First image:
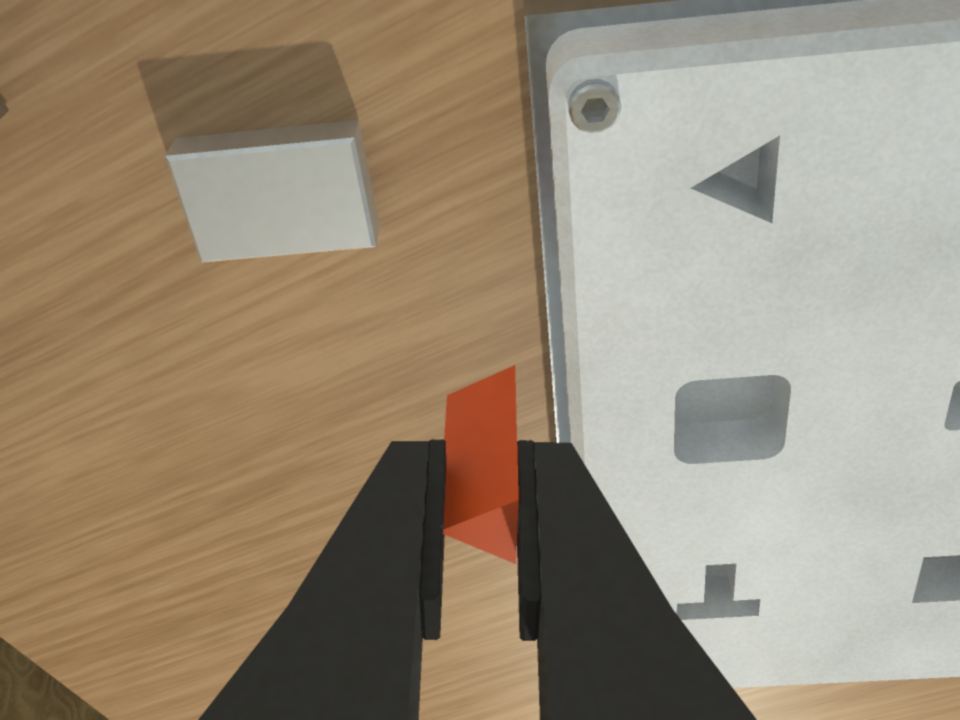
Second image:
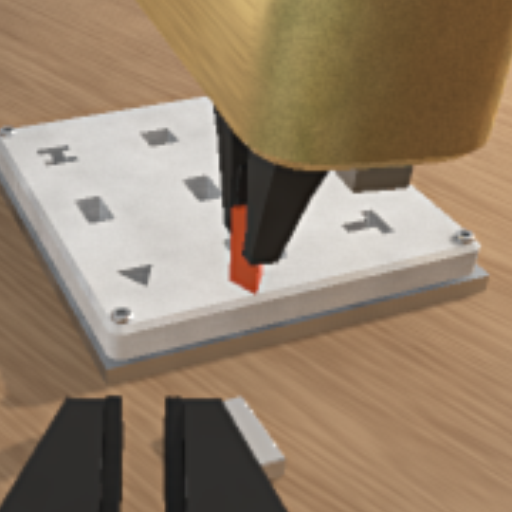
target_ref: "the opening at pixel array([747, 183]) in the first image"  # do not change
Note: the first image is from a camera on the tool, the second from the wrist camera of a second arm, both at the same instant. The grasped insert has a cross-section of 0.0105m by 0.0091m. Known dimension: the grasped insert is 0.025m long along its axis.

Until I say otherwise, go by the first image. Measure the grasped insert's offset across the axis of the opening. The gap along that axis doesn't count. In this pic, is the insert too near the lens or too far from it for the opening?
Too far
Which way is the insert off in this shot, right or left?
It's off to the left.
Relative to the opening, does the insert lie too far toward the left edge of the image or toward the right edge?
It lies too far toward the left edge.
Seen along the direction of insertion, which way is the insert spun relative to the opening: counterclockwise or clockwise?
It's spun clockwise.
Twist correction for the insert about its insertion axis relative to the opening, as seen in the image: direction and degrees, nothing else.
counterclockwise 6°
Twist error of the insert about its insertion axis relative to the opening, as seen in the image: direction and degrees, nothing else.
clockwise 6°
